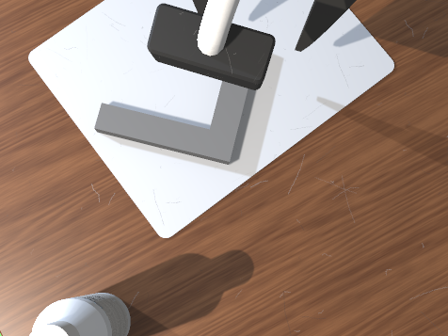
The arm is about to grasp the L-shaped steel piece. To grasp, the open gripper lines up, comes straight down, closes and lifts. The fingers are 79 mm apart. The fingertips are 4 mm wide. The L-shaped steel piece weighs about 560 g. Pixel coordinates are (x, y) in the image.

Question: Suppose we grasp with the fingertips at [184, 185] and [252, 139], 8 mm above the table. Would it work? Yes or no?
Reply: No
